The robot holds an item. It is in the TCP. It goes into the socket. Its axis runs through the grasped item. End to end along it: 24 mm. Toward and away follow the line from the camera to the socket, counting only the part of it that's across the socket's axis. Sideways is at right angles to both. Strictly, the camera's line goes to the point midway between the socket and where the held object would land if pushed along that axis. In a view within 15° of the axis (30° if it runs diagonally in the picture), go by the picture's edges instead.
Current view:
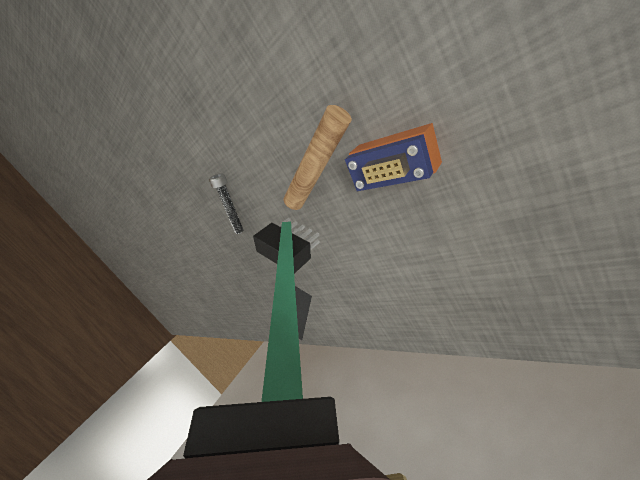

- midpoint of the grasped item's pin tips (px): (303, 229)
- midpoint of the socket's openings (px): (382, 172)
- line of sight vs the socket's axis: 32°
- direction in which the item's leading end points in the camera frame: [0.61, -0.54, 0.57]
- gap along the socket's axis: 67.5 mm
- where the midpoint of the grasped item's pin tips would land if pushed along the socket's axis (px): (356, 177)
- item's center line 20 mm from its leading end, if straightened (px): (282, 251)

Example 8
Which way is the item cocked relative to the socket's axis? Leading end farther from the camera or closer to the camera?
closer

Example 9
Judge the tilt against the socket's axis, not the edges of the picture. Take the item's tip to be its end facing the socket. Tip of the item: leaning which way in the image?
Right

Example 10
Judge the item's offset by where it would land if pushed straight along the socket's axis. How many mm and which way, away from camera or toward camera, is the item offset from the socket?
16.9 mm away from the camera.

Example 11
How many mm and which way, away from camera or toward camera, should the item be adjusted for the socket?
16.9 mm toward the camera.

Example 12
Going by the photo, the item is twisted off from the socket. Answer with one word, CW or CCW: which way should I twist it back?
CCW

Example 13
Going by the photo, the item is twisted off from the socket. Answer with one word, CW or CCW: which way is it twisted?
CW
